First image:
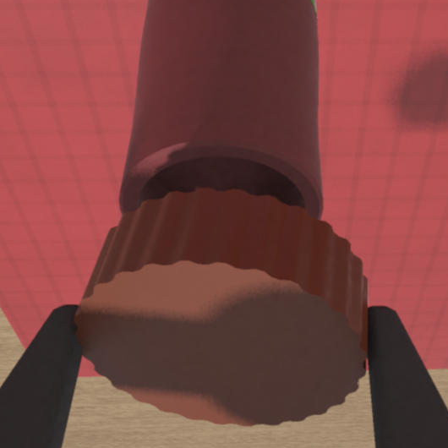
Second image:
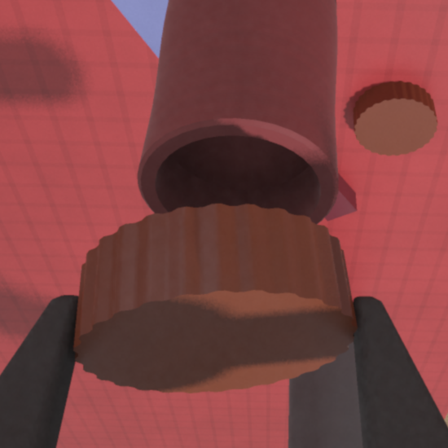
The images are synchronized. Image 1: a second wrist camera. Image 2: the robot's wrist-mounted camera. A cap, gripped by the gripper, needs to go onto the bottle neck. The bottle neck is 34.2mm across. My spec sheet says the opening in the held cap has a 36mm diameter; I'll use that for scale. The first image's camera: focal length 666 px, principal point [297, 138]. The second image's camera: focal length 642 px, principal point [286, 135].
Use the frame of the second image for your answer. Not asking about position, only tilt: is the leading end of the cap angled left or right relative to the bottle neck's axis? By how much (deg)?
Left, 8°

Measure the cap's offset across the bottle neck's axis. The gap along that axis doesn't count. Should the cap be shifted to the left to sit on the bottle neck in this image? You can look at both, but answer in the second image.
No

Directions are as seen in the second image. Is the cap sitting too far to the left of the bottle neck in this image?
Yes

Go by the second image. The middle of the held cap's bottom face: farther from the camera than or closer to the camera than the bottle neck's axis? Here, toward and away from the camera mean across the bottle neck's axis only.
Farther

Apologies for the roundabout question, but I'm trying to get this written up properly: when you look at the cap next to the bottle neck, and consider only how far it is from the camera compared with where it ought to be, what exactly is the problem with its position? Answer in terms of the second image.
It's too far from the camera

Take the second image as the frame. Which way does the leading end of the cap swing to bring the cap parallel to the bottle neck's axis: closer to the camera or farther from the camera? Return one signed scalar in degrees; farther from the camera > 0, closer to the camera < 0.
5

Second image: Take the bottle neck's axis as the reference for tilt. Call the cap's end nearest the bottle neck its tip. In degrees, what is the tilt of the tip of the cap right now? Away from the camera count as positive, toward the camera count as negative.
-5°
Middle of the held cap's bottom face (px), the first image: [234, 282]
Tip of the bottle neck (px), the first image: [222, 212]
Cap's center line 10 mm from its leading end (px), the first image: [222, 341]
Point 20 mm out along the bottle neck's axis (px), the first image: [216, 321]
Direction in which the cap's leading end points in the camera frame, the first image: [0.09, -0.65, 0.76]
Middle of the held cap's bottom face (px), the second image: [216, 272]
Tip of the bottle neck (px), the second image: [238, 192]
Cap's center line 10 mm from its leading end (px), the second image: [218, 334]
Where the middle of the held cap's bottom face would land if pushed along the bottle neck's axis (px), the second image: [223, 197]
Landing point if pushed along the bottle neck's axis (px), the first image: [236, 205]

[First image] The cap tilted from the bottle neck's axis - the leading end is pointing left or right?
Right

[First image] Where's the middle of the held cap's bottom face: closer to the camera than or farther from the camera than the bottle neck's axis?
Closer

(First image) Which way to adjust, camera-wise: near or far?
Far.
